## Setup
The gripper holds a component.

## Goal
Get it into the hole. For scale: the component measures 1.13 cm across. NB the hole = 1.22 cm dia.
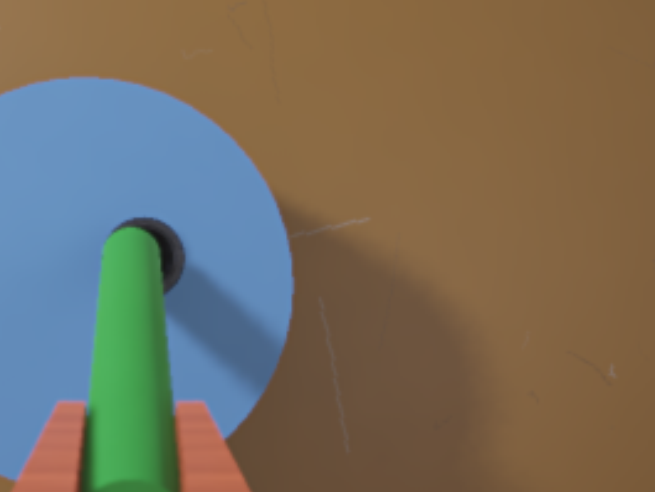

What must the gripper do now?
Tilt the component's top 21° up in the image, pivoting on its lower end. Move the component 2.6 mm right and 0.5 mm down in the image. Then guide it straight in.
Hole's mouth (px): (143, 258)
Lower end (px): (130, 254)
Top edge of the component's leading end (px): (130, 227)
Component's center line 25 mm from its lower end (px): (130, 302)
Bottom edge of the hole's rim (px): (143, 288)
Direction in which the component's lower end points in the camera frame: [0.00, -0.25, 0.97]
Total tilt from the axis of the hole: 21°
